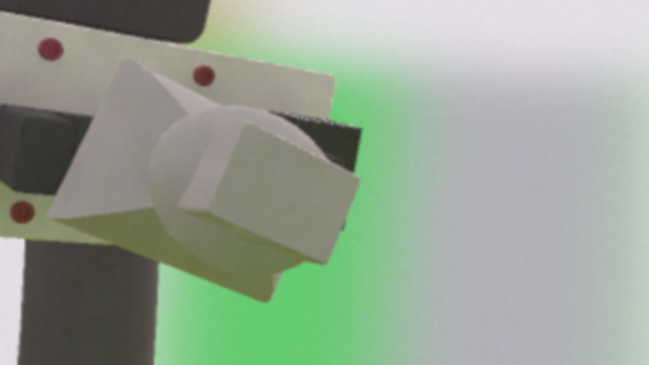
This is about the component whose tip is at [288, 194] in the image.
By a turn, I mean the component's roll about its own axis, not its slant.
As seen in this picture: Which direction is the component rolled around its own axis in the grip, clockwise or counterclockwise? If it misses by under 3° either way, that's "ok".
Clockwise
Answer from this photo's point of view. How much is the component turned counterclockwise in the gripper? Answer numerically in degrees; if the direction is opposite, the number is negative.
-17.6
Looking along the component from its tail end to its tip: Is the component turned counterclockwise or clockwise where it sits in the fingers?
Counterclockwise
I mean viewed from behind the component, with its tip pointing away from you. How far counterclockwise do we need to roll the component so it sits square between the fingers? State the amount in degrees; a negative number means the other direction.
-17.6
